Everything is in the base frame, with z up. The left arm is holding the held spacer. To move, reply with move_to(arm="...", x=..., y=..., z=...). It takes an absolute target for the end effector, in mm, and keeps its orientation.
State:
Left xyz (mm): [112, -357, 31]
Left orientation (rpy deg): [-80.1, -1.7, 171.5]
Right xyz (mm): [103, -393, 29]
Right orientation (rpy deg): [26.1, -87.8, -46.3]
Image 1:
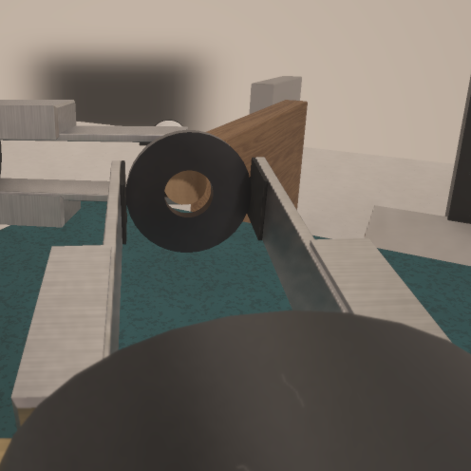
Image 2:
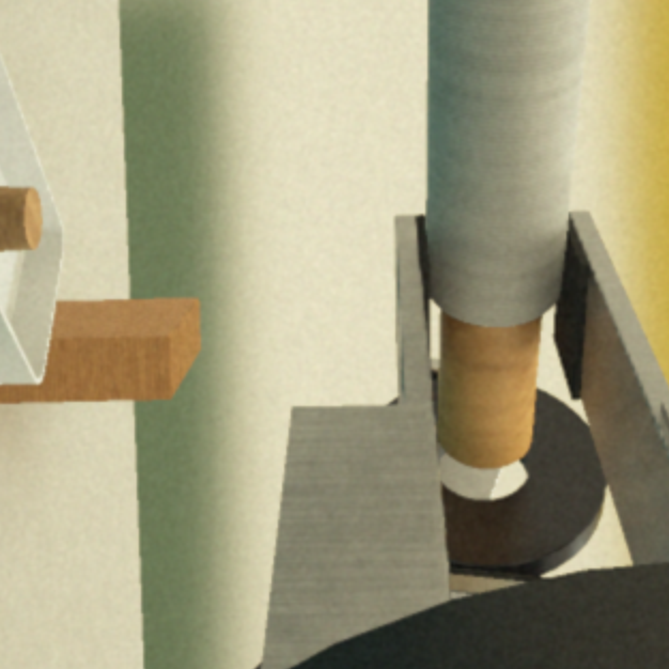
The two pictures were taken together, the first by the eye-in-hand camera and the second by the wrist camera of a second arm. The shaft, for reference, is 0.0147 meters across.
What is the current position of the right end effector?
[103, -393, 29]

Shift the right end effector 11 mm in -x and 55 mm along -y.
move_to(arm="right", x=92, y=-448, z=29)
